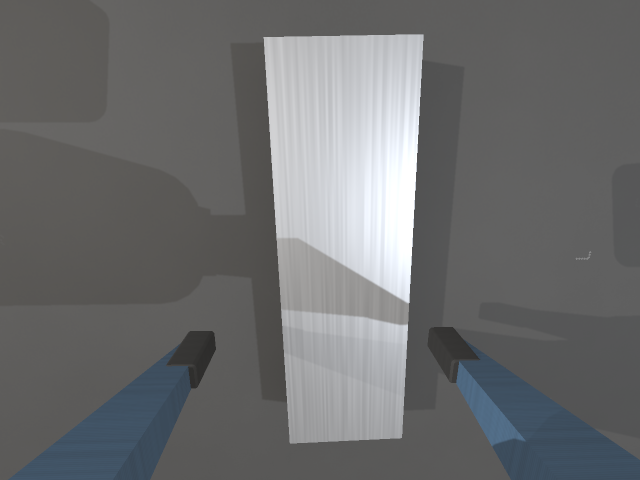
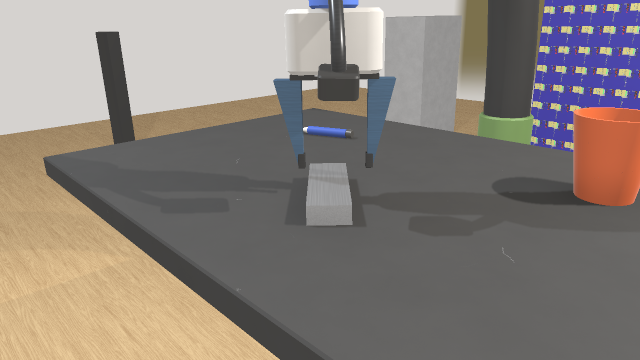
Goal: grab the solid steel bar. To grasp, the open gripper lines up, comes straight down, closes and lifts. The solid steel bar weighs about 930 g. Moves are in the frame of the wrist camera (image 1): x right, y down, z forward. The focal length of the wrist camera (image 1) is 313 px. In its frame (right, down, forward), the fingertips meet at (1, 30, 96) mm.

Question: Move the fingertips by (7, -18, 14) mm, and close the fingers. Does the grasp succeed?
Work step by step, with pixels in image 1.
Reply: Open fingertips: (250, 276) and (434, 274)
Their height above the table: 13 mm
Way in: clear.
The fingers overlap it by 7 mm from their tips.
Width at the pads: 42 mm
Once gripped, the pads press on it head-on.
Weight: about 930 g
Center of mass: (342, 263), 4 mm horizontally from the middle of where it's gripped
The pads can hold that.
Answer: Yes.
